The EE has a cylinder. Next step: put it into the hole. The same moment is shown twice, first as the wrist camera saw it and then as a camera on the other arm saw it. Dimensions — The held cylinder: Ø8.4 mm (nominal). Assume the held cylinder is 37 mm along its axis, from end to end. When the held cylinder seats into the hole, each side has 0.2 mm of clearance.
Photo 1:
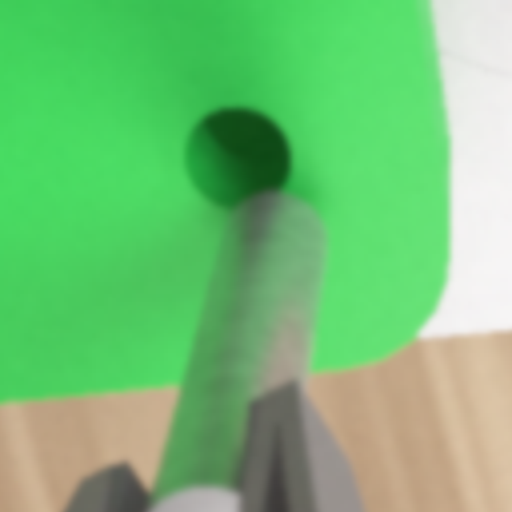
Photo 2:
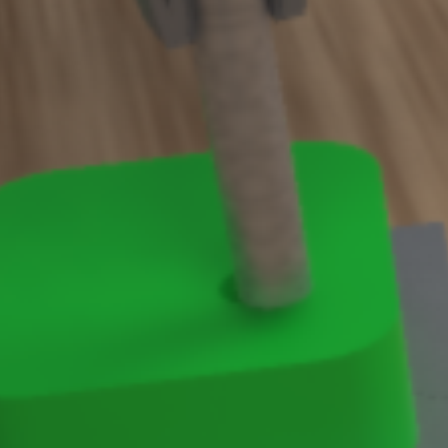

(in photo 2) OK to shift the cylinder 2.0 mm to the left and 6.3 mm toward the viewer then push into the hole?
Not yet. That move goes the wrong way. Move the cylinder 2.0 mm to the left and 6.3 mm away from the viewer. Then push it straight in.
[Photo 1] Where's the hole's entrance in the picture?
(237, 158)
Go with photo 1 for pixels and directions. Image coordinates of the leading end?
(275, 243)
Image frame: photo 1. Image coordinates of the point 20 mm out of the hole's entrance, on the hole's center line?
(199, 284)
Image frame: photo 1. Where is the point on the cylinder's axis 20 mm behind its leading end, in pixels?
(244, 386)
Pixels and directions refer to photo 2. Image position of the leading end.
(275, 289)
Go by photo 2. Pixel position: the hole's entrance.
(256, 285)
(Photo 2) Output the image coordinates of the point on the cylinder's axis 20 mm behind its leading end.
(245, 119)
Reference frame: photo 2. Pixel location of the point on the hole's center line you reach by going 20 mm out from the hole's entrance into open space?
(225, 119)
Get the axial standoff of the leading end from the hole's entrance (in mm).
2.5
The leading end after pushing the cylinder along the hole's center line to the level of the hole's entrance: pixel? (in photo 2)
(278, 308)
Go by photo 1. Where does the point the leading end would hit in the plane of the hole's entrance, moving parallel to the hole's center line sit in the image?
(278, 228)
